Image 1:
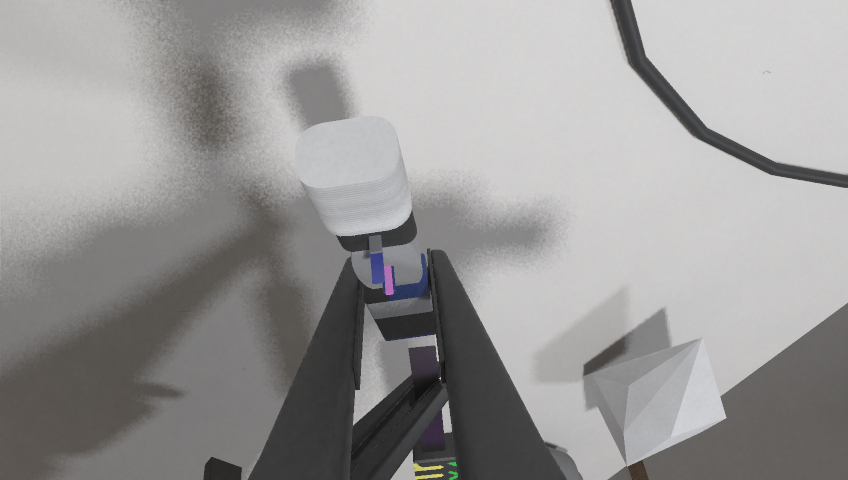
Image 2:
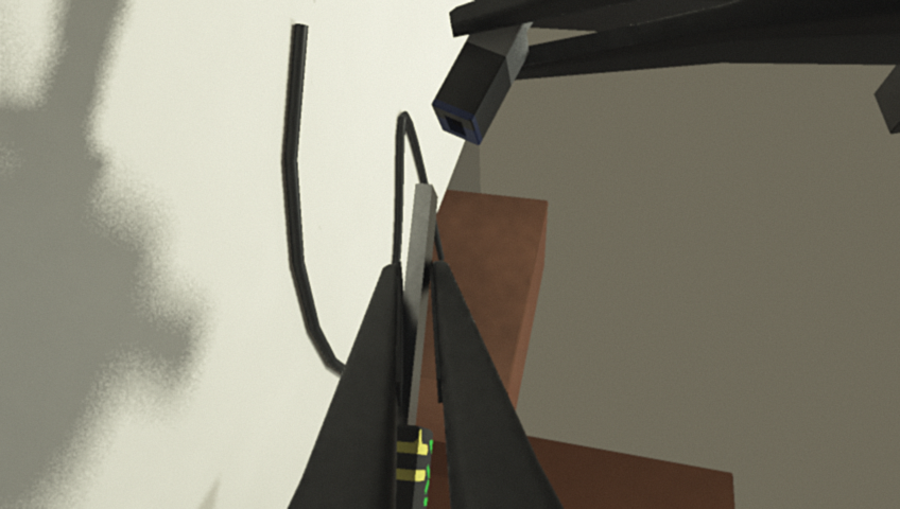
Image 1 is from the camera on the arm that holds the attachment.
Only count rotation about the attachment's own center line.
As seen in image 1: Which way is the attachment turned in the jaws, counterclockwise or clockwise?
counterclockwise
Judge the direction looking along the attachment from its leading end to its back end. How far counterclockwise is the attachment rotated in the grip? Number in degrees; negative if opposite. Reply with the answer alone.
-2
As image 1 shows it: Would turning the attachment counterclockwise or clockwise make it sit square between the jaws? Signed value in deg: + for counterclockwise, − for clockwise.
-2
